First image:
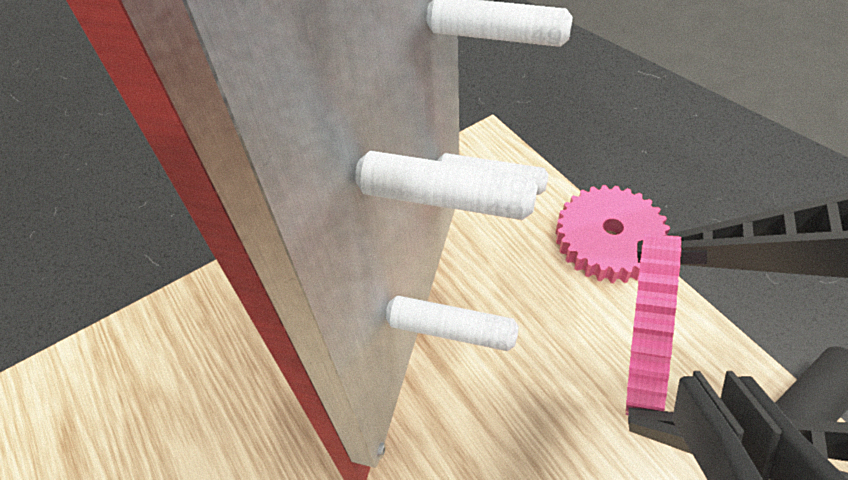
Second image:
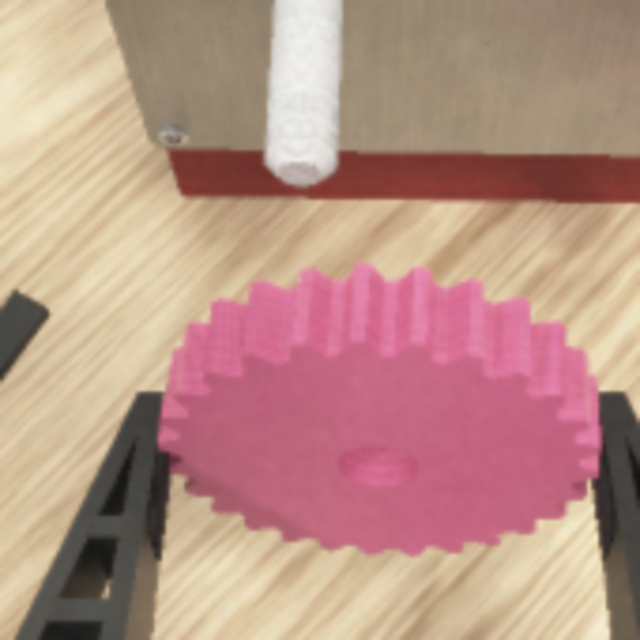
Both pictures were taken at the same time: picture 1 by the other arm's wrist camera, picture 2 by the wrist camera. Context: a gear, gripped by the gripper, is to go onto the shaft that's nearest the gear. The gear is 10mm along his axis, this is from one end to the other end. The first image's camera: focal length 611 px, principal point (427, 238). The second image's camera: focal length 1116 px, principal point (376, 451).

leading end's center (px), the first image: (635, 323)
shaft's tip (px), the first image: (516, 336)
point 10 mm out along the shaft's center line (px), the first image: (550, 343)
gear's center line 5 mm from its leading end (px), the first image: (653, 325)
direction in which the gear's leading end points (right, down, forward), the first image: [-0.93, -0.10, 0.35]
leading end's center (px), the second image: (382, 398)
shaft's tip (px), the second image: (300, 174)
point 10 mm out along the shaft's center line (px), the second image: (297, 237)
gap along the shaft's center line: 33.9 mm
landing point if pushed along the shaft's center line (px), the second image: (386, 171)
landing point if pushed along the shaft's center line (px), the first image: (523, 301)
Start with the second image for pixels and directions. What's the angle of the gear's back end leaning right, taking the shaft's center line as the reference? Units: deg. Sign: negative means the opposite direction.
-3
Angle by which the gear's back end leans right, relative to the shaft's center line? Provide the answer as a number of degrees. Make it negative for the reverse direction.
-3
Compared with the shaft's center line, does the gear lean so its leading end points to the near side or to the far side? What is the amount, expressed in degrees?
10° to the far side
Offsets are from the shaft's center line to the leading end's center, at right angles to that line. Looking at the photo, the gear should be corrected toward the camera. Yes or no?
No
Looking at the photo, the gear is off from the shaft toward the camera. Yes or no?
Yes
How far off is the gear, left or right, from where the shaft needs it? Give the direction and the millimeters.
11.9 mm right
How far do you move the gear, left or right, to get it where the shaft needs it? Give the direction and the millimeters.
11.9 mm left
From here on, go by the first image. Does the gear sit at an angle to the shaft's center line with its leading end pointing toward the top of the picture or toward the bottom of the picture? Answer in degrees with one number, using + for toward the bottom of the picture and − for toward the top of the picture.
+3
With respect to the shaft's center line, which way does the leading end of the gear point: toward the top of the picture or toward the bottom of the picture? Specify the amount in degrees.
3° down
